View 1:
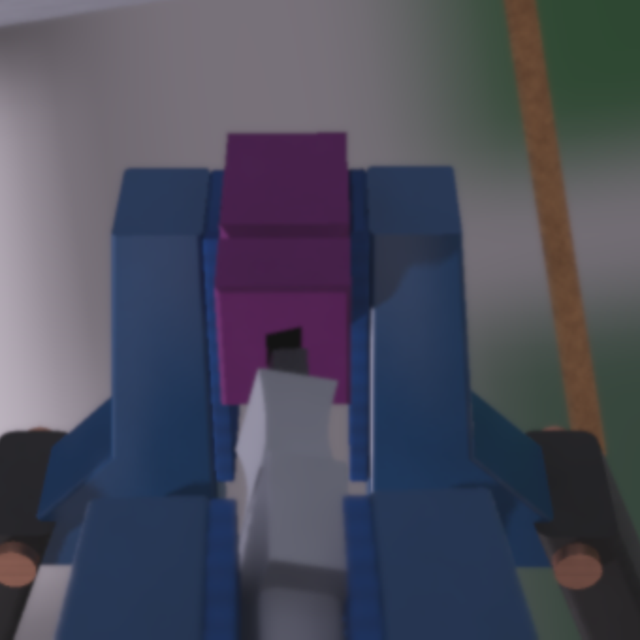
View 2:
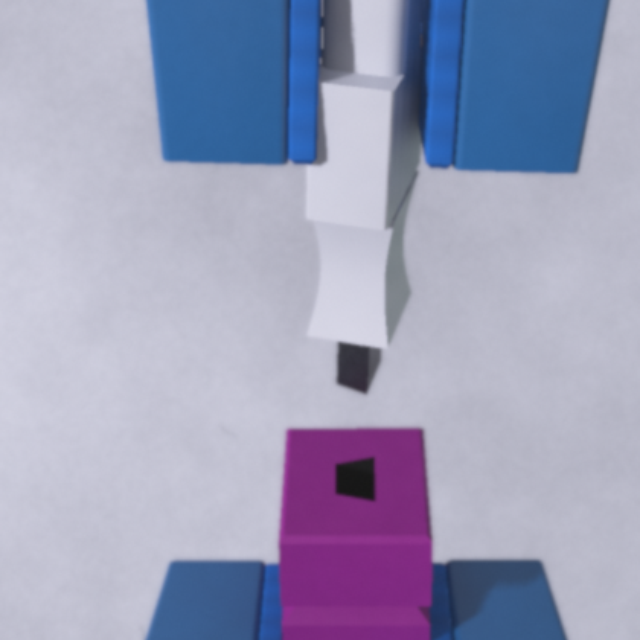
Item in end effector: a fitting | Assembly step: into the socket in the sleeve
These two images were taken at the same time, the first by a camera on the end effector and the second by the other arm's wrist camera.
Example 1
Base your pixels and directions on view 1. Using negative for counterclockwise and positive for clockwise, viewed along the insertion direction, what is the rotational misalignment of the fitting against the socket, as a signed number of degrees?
+14.0°
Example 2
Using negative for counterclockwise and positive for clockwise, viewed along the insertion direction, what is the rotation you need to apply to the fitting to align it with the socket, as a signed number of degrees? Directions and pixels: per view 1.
-14.0°
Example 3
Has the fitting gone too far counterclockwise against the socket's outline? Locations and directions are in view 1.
No
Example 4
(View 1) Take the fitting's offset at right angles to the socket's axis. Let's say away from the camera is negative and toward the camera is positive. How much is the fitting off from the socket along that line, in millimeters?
+4.1 mm
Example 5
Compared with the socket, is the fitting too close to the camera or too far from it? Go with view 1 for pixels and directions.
Too close
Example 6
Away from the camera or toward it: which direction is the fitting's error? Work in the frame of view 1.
Toward the camera.
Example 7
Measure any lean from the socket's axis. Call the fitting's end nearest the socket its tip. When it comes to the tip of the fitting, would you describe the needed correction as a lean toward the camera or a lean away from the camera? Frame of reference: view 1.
Toward
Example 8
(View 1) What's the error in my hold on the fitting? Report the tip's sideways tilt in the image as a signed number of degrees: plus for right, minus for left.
-2.1°
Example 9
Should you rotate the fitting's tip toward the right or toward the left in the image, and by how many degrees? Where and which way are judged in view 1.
Toward the right, 2.1°
